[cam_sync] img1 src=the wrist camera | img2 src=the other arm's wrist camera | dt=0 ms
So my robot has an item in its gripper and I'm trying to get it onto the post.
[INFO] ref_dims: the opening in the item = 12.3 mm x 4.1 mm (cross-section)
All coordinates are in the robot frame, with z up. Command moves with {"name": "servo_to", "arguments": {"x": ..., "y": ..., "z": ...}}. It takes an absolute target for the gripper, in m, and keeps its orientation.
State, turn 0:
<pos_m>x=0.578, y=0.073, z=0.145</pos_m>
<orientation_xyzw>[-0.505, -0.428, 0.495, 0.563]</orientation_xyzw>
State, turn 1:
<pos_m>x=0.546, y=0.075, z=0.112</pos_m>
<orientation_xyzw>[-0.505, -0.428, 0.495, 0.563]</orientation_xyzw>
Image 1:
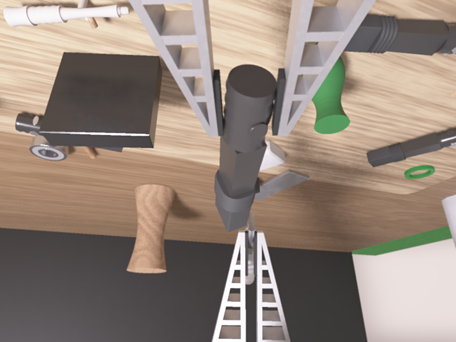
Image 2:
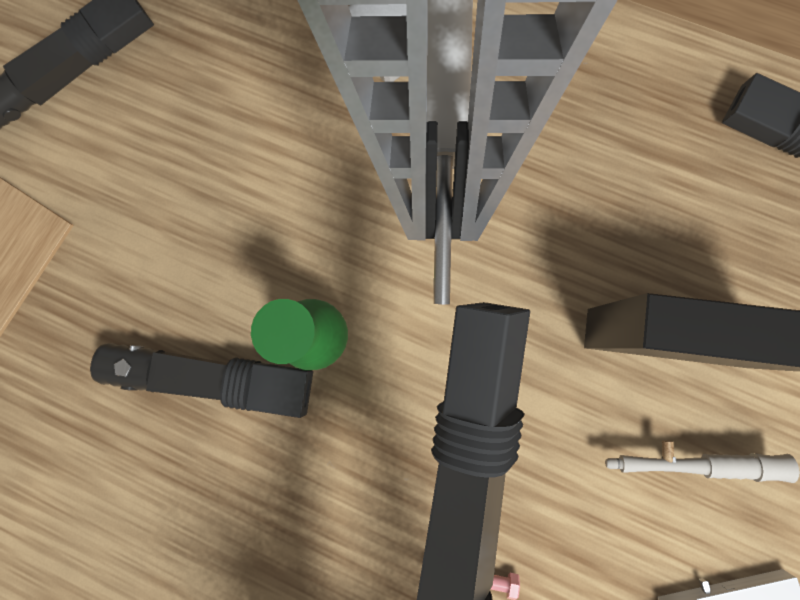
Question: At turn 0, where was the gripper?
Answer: x=0.578, y=0.073, z=0.145
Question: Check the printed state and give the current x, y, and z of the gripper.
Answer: x=0.546, y=0.075, z=0.112
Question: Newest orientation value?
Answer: [-0.505, -0.428, 0.495, 0.563]
